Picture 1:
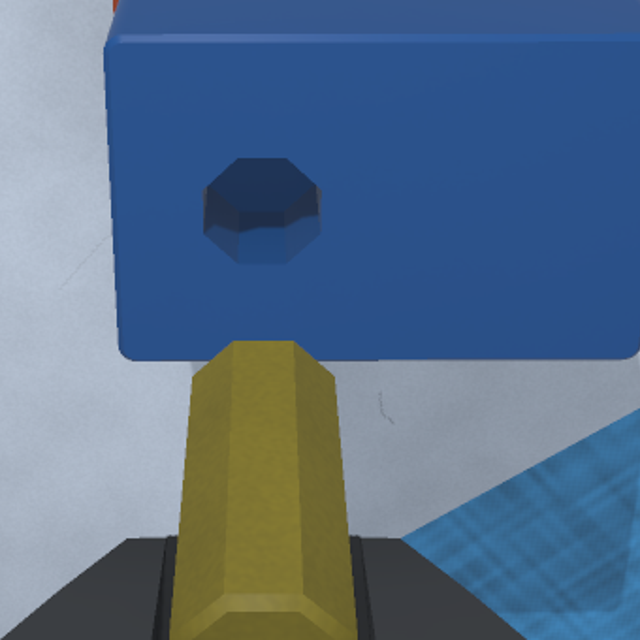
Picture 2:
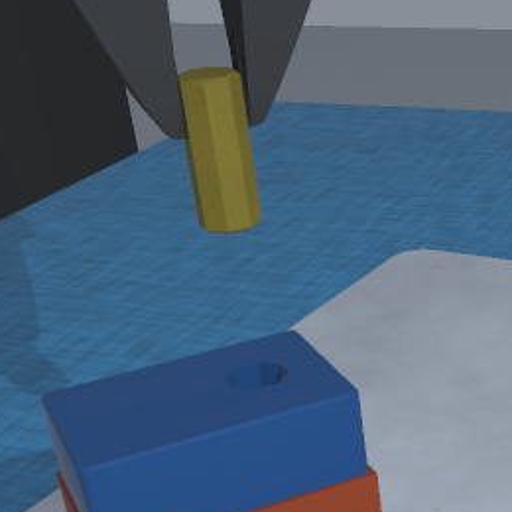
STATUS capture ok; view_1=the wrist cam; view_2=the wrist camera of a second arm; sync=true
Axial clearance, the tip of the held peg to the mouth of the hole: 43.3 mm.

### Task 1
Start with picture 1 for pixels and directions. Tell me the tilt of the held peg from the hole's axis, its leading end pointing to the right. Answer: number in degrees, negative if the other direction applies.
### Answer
0

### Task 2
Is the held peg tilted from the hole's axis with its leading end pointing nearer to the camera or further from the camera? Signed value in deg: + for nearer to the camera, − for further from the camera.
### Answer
0
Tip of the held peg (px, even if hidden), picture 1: (263, 396)
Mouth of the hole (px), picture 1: (262, 212)
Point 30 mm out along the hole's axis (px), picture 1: (263, 330)
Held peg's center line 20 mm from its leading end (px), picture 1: (263, 523)
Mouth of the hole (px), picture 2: (256, 375)
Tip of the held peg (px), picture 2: (231, 224)
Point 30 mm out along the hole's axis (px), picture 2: (239, 273)
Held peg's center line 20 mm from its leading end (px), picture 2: (218, 146)
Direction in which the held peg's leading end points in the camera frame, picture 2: [0.05, 0.85, 0.52]
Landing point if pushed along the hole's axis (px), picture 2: (257, 375)
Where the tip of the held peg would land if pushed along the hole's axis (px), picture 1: (261, 211)

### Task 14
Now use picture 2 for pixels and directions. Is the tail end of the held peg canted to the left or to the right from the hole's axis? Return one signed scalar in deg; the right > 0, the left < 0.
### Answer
0
